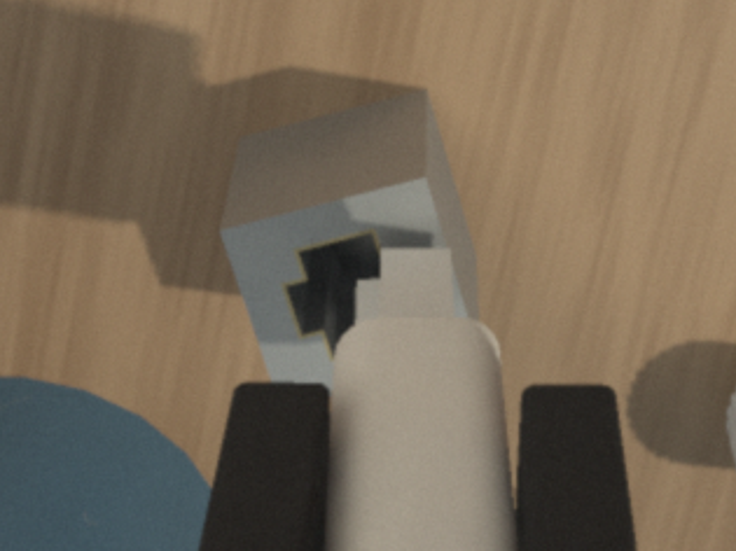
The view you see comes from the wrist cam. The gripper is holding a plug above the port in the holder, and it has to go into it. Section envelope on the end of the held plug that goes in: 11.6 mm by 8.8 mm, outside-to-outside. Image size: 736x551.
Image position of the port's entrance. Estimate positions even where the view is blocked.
(352, 295)
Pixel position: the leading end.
(413, 300)
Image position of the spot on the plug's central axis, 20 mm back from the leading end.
(416, 433)
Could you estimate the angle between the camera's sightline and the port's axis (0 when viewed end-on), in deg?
33.4
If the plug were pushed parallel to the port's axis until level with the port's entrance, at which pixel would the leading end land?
(414, 288)
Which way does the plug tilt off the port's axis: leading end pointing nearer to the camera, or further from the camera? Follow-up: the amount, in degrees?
0.5 degrees further
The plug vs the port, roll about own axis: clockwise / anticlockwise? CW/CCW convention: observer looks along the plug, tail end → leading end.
clockwise
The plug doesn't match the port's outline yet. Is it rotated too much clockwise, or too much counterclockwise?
It's rotated too much clockwise.
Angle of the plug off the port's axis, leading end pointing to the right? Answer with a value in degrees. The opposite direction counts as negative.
-1.4
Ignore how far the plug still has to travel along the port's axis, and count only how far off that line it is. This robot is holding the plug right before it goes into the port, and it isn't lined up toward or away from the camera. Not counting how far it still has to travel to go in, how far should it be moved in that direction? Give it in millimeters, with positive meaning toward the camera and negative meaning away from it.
-0.9 mm
